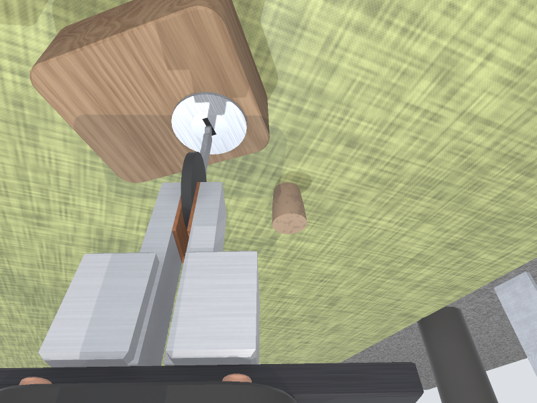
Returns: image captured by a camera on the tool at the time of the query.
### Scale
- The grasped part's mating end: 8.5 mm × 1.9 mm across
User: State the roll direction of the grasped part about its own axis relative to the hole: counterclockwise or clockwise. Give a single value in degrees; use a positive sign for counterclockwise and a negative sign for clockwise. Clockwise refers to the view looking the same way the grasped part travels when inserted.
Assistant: -17
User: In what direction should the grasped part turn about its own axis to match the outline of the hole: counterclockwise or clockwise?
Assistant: counterclockwise
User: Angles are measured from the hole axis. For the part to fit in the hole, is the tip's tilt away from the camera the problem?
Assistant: Yes
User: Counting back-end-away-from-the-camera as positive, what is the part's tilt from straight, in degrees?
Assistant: -6 degrees
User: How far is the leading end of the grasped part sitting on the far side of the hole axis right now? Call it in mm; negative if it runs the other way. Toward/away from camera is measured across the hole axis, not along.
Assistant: 0.0
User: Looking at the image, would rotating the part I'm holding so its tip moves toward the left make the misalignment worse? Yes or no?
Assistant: No
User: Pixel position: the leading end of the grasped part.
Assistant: (209, 128)
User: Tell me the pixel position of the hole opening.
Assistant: (209, 126)
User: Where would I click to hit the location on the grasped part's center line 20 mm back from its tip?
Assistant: (202, 159)
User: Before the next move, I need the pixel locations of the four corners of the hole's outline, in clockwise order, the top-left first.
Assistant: (202, 118), (207, 117), (216, 134), (211, 135)
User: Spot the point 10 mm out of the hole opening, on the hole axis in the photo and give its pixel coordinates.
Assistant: (207, 143)
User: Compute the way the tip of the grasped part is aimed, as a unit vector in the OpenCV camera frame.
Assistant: [-0.01, -0.69, 0.73]
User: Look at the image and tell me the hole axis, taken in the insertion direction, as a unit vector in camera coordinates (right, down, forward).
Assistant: [-0.04, -0.77, 0.64]
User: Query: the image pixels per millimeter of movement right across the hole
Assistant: 2.6
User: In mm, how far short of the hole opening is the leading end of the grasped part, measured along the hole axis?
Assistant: 1.3 mm
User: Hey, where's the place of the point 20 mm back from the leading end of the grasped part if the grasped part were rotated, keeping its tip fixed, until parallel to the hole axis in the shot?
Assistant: (205, 164)
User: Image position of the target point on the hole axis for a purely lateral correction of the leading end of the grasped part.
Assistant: (209, 128)
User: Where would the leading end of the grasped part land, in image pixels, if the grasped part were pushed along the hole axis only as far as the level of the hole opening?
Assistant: (209, 126)
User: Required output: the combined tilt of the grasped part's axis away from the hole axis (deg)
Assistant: 7
